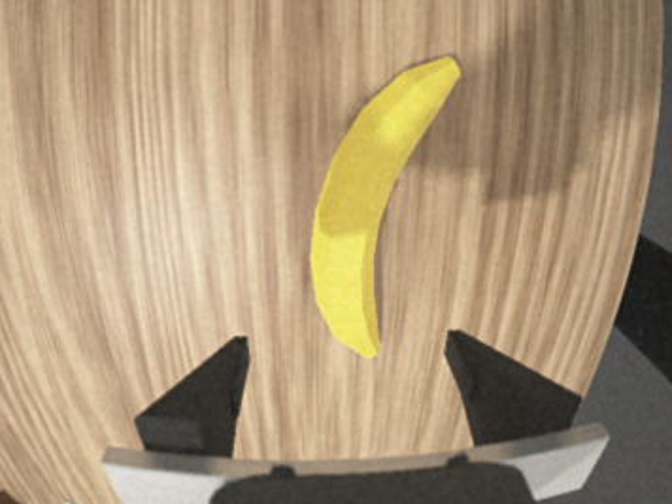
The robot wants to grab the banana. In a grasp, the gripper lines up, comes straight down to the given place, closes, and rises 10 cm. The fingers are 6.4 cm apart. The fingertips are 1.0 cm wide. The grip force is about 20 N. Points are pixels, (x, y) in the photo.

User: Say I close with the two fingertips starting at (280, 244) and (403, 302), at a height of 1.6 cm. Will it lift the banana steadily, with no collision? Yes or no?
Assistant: No
